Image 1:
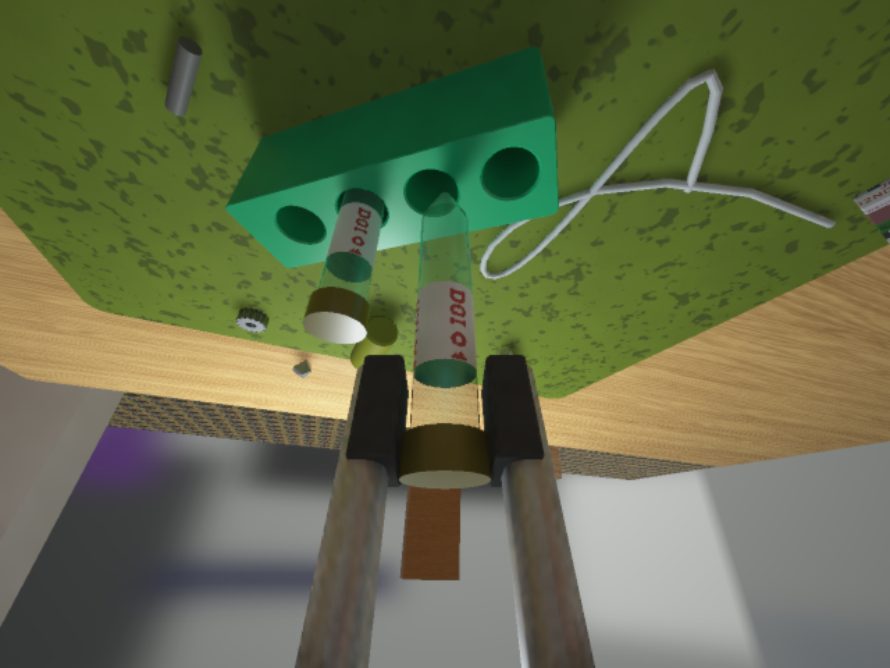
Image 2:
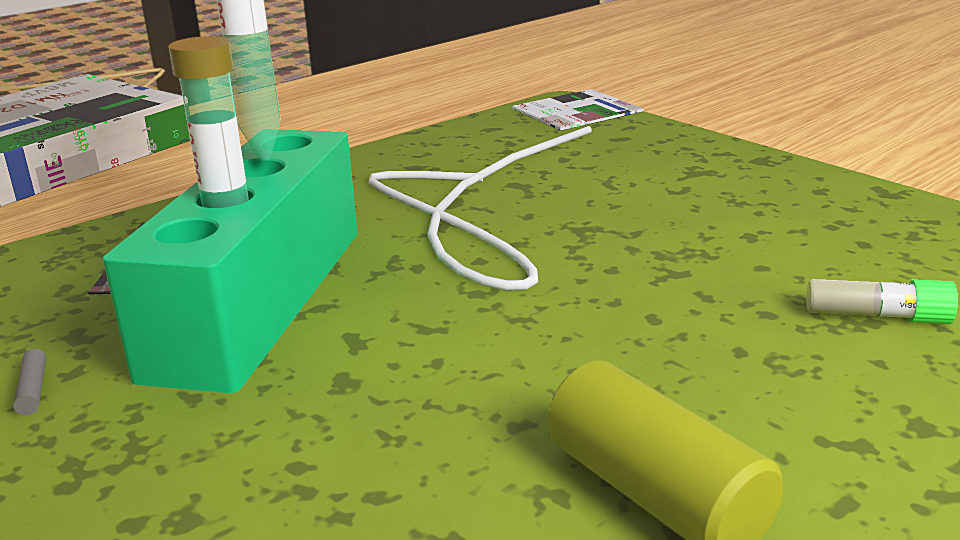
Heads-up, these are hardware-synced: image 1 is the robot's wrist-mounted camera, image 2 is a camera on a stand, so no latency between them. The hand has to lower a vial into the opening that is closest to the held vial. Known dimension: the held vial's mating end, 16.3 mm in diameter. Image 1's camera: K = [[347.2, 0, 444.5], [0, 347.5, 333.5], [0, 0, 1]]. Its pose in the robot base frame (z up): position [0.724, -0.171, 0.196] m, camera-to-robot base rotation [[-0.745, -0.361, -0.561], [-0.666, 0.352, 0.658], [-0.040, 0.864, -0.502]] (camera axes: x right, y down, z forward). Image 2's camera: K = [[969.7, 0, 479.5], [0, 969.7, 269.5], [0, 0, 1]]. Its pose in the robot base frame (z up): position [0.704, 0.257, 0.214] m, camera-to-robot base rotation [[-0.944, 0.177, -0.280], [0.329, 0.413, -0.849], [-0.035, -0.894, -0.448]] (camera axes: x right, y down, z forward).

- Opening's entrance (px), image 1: [431, 194]
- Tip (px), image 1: [445, 197]
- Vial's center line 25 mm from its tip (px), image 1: [445, 244]
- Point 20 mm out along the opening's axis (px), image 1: [428, 233]
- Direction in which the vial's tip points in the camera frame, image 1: [0.00, -0.84, 0.55]
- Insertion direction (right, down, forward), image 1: [0.04, -0.86, 0.50]
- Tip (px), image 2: [264, 159]
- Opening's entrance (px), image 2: [257, 167]
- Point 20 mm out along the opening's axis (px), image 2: [250, 116]
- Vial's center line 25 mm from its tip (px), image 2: [254, 94]
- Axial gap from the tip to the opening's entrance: 2 mm
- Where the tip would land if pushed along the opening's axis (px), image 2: [265, 163]
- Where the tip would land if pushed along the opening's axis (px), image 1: [445, 194]

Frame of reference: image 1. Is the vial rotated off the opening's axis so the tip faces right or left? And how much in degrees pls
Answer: 2 degrees left

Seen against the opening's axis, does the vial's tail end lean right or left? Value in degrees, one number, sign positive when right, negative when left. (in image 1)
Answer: 2

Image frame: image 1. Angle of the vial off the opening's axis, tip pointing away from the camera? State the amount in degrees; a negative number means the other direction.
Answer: 3

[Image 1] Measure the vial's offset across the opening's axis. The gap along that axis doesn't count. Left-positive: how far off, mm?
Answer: -5 mm

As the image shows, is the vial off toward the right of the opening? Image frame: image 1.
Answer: Yes

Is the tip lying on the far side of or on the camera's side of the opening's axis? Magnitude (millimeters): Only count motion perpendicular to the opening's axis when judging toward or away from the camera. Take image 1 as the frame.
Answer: 1 mm to the camera's side

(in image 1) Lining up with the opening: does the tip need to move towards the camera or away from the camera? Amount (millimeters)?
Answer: 1 mm away
